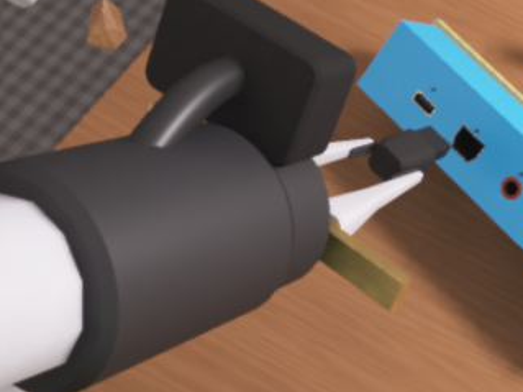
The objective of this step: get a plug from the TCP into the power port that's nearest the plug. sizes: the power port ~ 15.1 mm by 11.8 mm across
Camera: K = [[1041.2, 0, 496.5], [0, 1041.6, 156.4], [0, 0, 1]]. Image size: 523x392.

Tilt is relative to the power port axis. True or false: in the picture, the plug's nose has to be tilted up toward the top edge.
False
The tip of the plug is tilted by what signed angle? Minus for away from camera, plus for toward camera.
+2°
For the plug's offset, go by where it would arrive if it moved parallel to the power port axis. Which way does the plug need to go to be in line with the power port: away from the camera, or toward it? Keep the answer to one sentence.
It needs to go toward the camera.
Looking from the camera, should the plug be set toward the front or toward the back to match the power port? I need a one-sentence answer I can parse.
It should be set toward the front.
